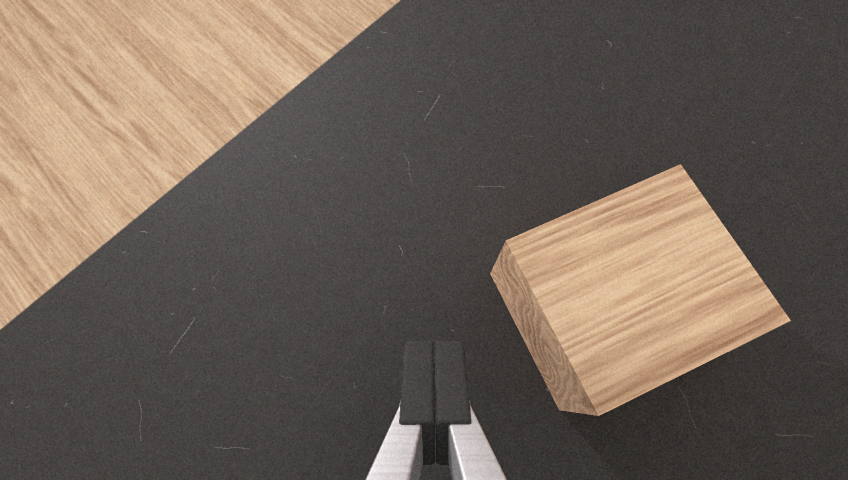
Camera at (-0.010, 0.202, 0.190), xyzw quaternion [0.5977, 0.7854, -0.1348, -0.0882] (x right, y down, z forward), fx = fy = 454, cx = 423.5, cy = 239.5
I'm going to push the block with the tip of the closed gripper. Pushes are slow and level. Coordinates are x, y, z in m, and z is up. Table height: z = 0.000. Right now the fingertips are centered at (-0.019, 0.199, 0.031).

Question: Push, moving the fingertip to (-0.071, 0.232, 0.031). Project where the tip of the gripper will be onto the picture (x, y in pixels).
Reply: (559, 244)

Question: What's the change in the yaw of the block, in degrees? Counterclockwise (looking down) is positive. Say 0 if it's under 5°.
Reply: -23
